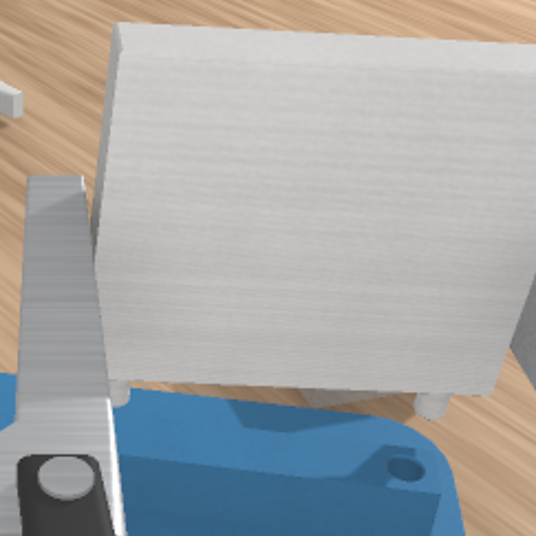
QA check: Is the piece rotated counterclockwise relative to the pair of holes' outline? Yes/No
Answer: Yes

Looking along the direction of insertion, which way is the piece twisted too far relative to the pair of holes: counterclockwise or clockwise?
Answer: counterclockwise

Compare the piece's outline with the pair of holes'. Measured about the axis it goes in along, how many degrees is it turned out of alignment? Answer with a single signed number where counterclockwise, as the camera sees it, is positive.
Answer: +11 degrees

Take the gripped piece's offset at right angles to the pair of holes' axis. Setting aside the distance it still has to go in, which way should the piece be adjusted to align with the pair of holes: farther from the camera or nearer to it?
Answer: Nearer

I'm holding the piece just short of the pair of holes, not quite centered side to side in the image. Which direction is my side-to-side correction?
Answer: Leftward.

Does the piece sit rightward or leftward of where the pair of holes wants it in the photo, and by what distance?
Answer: Rightward, 3.3 mm

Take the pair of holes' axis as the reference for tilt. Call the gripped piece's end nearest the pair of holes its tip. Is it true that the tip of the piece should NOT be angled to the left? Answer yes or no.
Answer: yes
